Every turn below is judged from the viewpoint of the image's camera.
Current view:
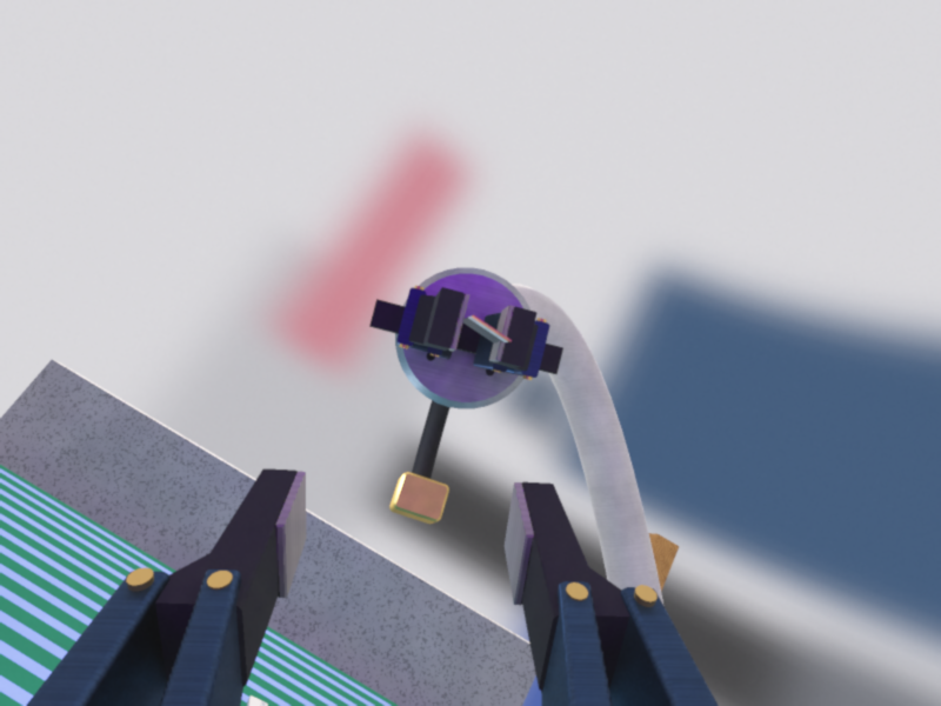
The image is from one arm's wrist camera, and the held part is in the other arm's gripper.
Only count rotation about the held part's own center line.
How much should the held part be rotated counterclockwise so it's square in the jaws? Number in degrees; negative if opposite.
18
